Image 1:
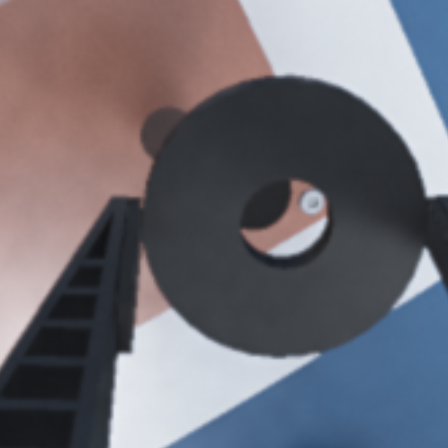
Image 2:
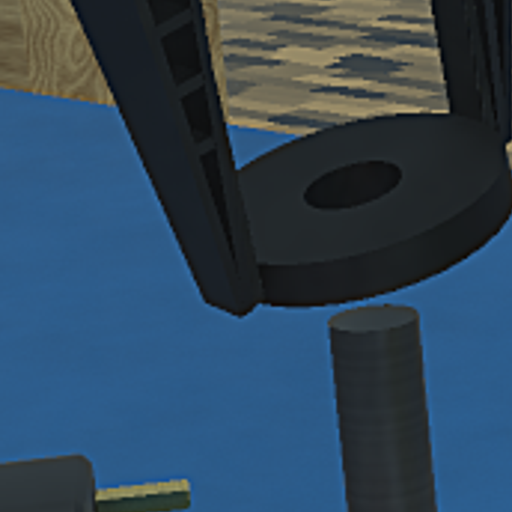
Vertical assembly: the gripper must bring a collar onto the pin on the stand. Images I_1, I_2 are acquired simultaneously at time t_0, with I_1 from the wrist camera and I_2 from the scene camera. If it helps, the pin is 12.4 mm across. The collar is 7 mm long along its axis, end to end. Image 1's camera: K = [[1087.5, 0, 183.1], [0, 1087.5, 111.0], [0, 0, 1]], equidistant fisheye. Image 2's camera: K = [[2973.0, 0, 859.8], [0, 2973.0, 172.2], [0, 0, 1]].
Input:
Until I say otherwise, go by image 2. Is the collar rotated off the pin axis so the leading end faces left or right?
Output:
Right
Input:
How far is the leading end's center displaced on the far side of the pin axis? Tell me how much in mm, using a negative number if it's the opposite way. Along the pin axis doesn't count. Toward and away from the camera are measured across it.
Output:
0
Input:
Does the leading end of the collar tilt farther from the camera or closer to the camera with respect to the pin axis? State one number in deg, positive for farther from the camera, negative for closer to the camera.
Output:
11
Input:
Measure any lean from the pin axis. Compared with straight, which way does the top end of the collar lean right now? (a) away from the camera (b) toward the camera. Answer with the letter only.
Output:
b
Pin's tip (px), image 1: (256, 194)
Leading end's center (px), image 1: (282, 212)
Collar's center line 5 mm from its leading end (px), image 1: (285, 221)
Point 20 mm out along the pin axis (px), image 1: (299, 222)
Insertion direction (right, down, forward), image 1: [-0.25, -0.14, 0.96]
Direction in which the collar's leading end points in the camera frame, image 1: [0.00, -0.18, 0.98]
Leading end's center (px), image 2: (365, 228)
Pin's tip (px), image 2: (373, 317)
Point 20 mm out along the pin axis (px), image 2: (359, 176)
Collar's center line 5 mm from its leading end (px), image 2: (356, 195)
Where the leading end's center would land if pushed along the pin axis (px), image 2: (374, 317)
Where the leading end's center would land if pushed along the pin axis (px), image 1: (256, 195)
